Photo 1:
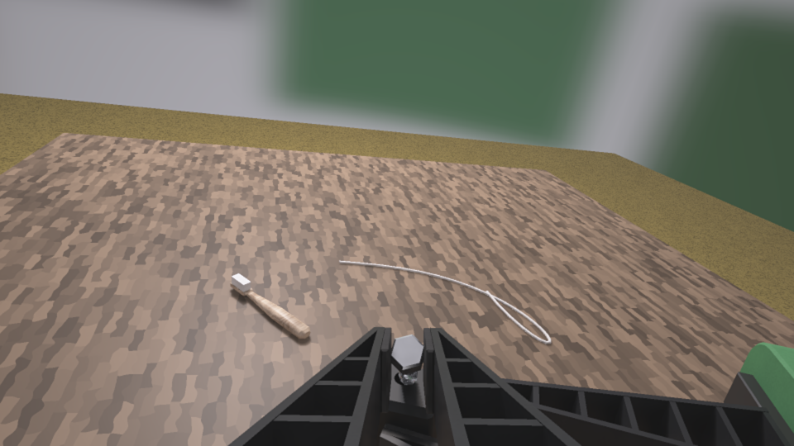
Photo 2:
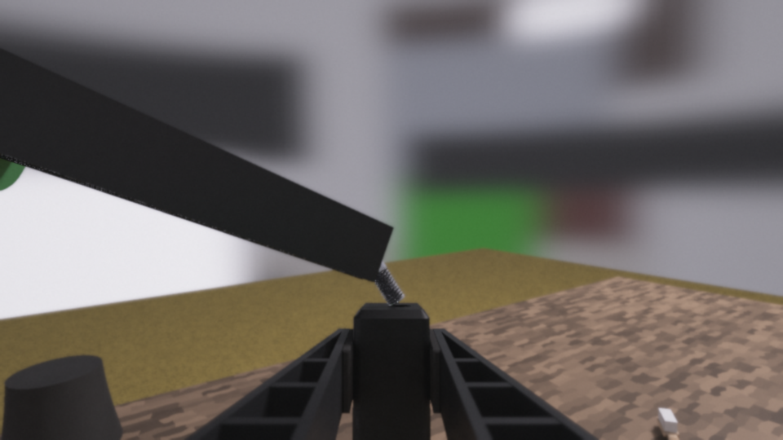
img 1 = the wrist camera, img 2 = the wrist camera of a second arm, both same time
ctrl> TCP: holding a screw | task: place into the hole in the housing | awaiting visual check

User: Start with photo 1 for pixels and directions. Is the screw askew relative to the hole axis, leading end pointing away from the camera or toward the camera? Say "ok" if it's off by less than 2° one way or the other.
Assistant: away
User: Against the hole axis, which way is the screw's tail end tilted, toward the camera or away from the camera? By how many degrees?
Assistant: toward, 33°
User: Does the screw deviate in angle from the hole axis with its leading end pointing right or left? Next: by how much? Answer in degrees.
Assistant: right, 1°
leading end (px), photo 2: (396, 301)
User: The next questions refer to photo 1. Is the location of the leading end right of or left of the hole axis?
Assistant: right
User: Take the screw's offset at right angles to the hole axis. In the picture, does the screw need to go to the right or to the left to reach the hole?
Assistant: It needs to go to the left.
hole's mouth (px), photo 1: (404, 378)
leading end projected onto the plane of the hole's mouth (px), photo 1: (408, 380)
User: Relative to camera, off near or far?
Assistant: Near
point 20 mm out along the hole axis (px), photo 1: (404, 326)
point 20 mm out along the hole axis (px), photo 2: (399, 239)
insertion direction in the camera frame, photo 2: [0.00, 1.00, -0.10]
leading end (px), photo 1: (408, 376)
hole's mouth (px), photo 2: (399, 305)
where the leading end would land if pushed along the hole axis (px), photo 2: (396, 306)
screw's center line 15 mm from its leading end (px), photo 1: (407, 360)
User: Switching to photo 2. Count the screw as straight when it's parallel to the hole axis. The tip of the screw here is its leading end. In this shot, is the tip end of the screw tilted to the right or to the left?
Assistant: It's tilted to the right.
